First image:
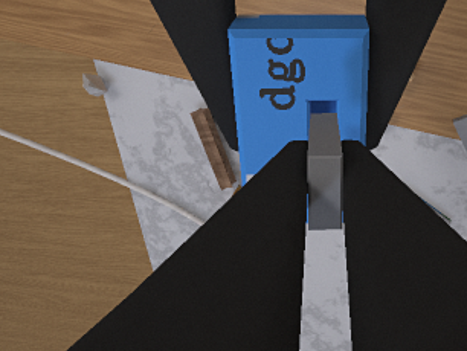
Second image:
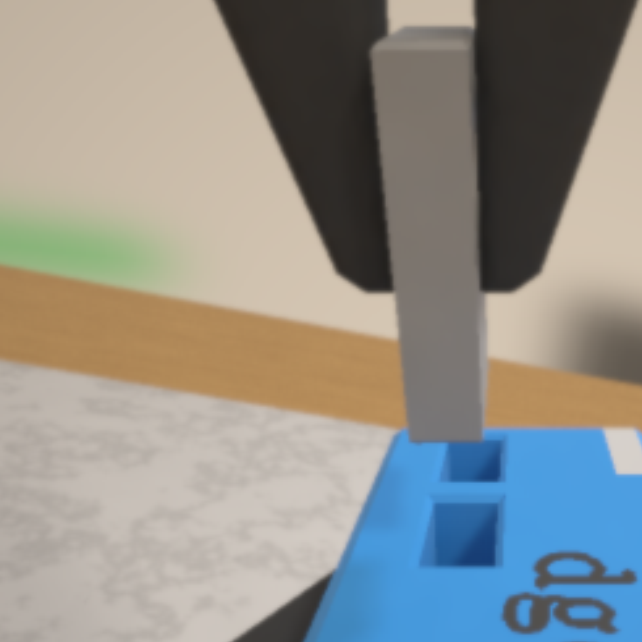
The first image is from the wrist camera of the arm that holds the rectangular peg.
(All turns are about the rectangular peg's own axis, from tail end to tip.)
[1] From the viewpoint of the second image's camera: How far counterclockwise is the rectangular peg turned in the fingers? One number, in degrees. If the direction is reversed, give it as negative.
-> 0
